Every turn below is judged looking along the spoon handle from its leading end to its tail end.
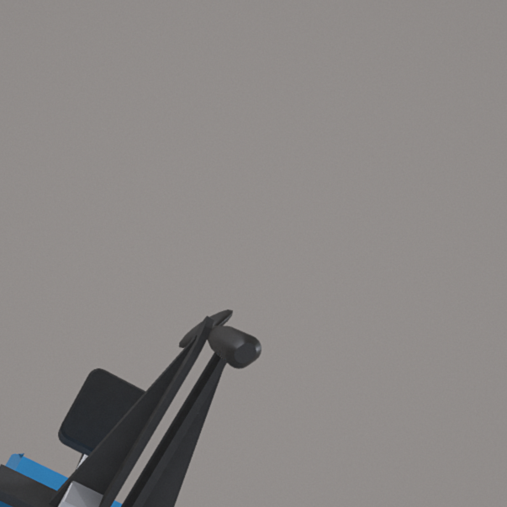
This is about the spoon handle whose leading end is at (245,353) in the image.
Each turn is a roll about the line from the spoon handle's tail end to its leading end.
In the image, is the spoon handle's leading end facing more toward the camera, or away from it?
Toward

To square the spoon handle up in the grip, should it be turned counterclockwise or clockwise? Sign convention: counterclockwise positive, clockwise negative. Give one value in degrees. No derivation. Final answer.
+28.4
